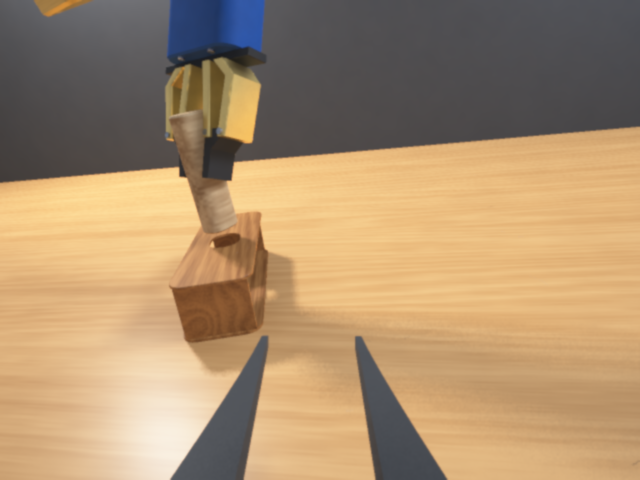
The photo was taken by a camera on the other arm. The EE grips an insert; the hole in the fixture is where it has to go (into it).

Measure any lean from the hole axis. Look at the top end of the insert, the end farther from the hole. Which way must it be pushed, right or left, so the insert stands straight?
Right
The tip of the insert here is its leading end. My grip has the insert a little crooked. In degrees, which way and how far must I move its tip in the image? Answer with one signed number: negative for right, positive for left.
3°
